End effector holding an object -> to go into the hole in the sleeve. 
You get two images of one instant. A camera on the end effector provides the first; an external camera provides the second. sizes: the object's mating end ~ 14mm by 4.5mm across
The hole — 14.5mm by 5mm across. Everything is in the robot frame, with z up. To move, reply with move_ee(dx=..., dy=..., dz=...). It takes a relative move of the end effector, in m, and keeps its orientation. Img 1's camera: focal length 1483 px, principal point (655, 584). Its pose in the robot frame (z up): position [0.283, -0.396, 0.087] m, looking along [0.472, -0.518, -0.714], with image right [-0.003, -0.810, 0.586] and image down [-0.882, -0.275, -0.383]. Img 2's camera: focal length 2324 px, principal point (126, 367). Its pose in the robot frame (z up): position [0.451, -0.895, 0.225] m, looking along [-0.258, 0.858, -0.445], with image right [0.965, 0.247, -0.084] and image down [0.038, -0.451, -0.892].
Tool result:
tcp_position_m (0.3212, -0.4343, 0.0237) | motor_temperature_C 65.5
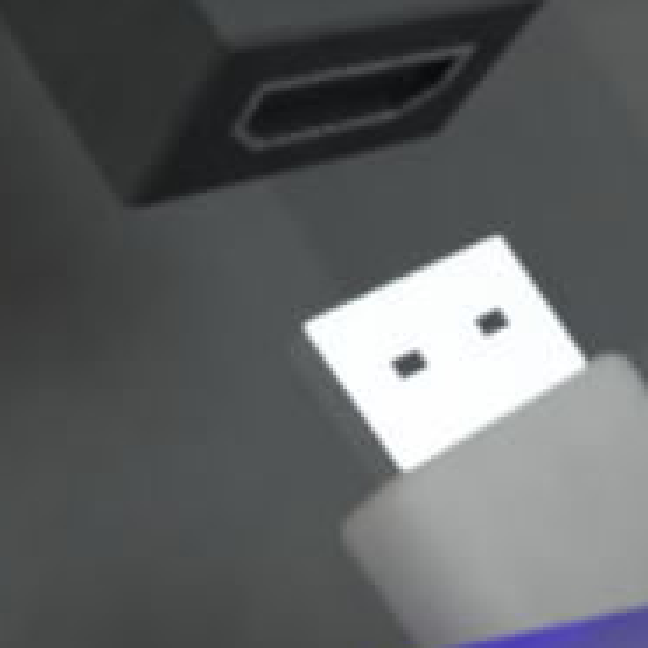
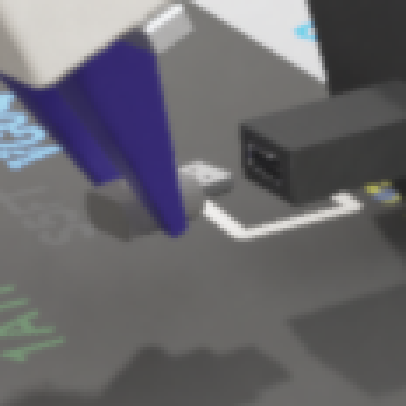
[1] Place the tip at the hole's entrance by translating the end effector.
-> move_ee(dx=0.0104, dy=0.0040, dz=0.0017)
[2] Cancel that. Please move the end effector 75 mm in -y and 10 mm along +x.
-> move_ee(dx=0.0100, dy=-0.0750, dz=0.0000)
